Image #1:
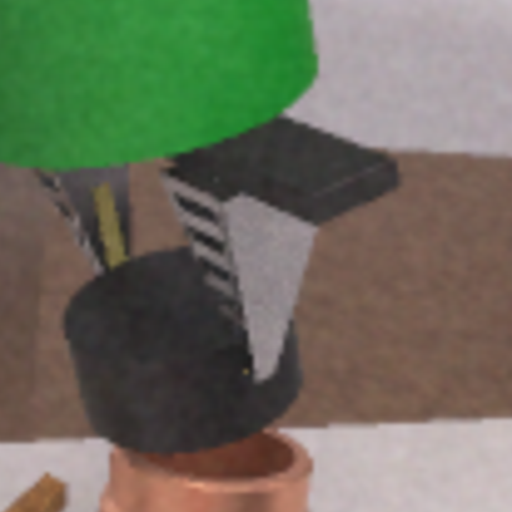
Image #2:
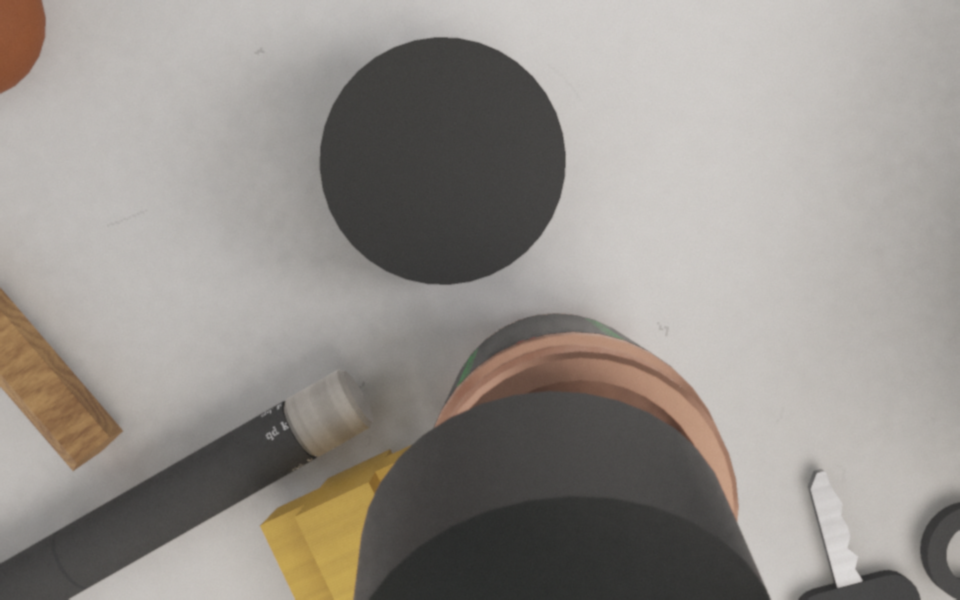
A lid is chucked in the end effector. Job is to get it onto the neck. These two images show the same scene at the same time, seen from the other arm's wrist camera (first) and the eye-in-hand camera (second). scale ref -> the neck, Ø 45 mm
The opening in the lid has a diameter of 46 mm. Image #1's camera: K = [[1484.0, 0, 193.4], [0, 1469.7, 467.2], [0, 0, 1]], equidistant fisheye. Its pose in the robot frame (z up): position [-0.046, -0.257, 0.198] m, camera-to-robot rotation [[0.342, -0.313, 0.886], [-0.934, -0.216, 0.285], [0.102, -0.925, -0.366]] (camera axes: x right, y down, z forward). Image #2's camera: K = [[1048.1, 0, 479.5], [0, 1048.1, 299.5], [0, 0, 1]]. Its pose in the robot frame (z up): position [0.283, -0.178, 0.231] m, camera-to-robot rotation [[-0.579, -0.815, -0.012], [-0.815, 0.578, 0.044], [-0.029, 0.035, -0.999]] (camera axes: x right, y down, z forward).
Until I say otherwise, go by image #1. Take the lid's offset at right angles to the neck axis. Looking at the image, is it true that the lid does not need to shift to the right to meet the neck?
No
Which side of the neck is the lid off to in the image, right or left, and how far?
Left, 6 mm
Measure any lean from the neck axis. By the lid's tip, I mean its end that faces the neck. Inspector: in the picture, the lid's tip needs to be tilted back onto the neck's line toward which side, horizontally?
Left
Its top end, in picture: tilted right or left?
left
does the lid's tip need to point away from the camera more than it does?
no
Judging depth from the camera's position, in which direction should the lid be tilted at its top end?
Away from the camera's position
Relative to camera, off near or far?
Far
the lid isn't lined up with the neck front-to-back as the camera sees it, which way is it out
back, away from the camera
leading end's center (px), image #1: (193, 389)
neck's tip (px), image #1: (213, 448)
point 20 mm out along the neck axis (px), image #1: (222, 363)
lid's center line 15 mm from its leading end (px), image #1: (181, 332)
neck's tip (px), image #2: (581, 508)
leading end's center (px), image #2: (547, 555)
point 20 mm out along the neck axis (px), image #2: (592, 546)
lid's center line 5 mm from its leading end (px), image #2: (550, 579)
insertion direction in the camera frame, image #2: [0.03, -0.04, 1.00]
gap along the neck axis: 12 mm
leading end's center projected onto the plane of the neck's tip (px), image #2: (544, 531)
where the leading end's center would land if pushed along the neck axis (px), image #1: (187, 441)
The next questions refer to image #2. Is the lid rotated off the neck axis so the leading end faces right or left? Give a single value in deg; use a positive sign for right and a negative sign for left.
-3.3
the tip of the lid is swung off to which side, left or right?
left
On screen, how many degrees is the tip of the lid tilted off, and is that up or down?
20.9°, up
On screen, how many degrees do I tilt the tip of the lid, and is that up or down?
20.9°, down
